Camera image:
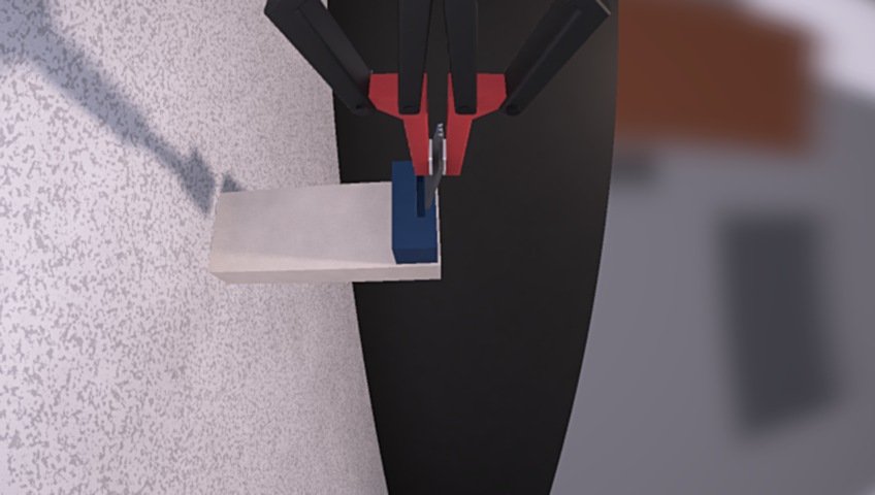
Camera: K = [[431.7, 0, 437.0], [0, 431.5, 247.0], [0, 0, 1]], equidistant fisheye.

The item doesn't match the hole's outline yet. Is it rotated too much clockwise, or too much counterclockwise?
It's rotated too much clockwise.
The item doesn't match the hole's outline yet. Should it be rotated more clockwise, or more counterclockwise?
It should be rotated more counterclockwise.
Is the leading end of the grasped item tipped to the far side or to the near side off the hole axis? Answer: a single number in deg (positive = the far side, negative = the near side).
-5
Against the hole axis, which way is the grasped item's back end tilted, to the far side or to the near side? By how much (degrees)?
Far side, 5°
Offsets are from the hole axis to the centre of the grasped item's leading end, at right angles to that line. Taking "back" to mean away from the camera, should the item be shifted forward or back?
back
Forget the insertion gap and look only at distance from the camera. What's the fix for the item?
Move it away from the camera.
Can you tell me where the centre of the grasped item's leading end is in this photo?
(427, 187)
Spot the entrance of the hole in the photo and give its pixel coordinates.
(420, 192)
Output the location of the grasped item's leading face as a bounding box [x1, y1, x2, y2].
[425, 166, 429, 209]
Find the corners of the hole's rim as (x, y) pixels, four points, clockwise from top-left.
(416, 170), (423, 170), (424, 215), (417, 216)
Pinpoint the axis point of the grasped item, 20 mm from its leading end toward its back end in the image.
(435, 162)
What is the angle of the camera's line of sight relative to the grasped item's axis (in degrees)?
35°
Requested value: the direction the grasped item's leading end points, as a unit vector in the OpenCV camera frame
[-0.19, 0.42, 0.89]
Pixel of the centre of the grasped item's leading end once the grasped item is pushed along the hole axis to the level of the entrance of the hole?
(427, 197)
